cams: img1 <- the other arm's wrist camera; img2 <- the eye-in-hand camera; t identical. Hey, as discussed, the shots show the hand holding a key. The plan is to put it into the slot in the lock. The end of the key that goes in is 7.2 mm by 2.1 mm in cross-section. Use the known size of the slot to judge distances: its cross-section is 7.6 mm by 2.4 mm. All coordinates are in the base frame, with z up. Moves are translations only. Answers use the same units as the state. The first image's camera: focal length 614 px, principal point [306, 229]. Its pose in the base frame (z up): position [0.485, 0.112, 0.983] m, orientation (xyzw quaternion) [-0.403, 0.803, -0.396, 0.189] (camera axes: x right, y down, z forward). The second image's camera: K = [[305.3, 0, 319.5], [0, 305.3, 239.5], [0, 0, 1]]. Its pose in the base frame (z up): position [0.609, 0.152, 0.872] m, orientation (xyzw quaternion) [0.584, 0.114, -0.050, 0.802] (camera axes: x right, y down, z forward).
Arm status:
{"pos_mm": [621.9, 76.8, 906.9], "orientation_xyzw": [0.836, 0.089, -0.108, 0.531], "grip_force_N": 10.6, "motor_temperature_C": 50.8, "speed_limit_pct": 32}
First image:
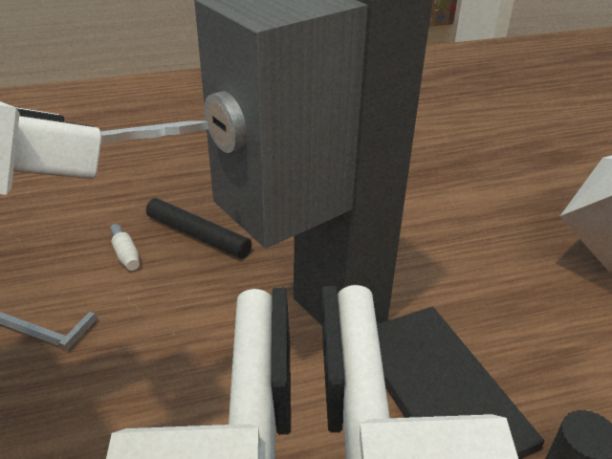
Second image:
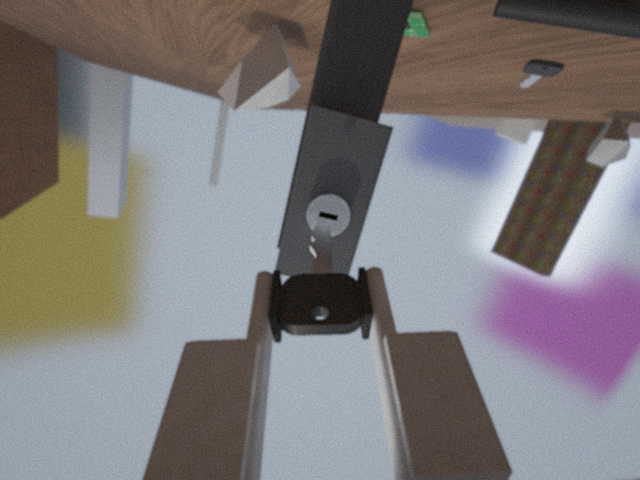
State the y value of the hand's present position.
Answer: 76.8
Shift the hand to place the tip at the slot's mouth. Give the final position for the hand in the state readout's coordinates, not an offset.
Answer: [624.8, 71.1, 904.1]
